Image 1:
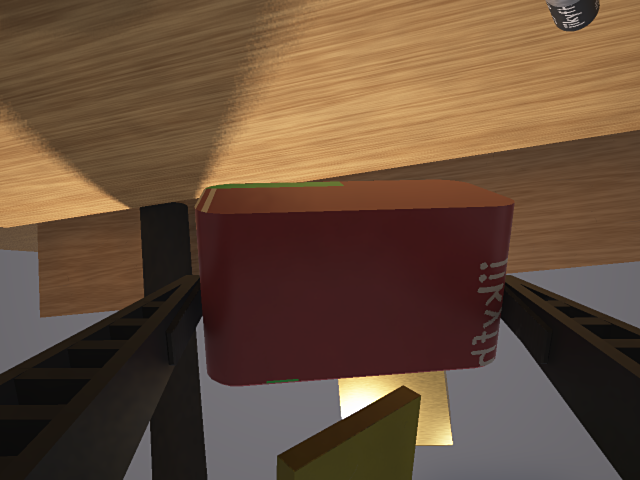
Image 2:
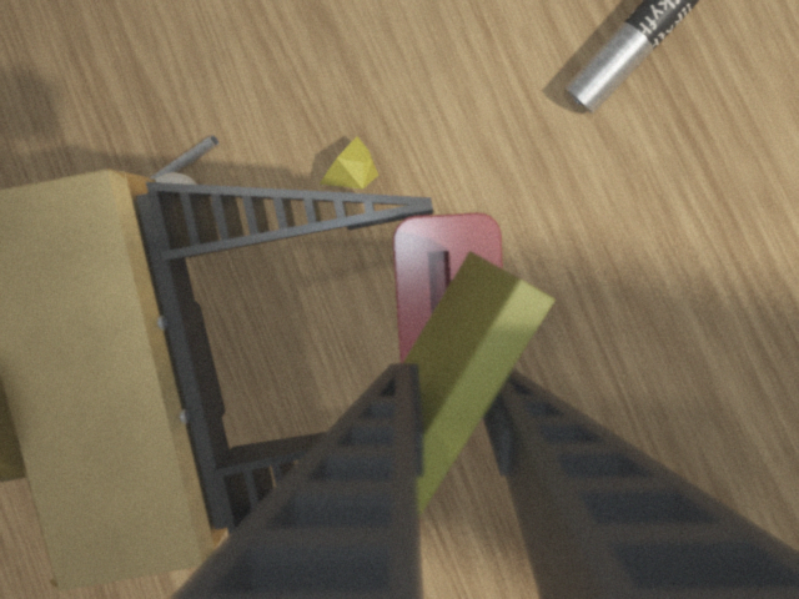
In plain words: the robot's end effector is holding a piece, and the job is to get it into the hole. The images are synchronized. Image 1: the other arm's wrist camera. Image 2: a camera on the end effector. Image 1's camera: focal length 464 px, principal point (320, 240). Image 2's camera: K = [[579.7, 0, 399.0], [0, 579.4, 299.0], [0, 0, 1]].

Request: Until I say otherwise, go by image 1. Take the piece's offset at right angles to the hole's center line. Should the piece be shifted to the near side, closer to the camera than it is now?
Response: No
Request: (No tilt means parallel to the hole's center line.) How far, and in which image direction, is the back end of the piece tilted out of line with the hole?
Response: 2.0° to the left
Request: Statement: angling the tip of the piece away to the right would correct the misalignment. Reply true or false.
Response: false
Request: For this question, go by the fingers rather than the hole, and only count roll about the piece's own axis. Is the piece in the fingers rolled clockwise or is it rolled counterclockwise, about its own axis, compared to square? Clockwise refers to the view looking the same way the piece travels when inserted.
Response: Clockwise
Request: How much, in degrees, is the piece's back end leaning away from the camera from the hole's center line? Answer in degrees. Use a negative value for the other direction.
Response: -0.7
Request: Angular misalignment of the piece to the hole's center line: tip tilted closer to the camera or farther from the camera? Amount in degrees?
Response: 0.7° farther
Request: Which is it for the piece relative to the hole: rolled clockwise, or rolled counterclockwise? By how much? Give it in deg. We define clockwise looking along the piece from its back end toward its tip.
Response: 33.5° clockwise
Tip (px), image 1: (356, 421)
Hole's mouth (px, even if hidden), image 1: (346, 346)
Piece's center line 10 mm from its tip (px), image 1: (354, 452)
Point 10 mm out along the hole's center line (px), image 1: (345, 379)
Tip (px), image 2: (438, 324)
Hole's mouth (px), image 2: (442, 322)
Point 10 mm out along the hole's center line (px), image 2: (444, 327)
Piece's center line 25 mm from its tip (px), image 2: (443, 342)
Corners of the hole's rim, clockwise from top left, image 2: (427, 251), (449, 250), (456, 391), (435, 392)
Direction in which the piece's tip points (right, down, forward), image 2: [0.01, -0.15, 0.99]
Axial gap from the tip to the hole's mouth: 21.6 mm
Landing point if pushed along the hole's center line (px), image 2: (434, 315)
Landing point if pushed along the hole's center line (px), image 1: (358, 350)
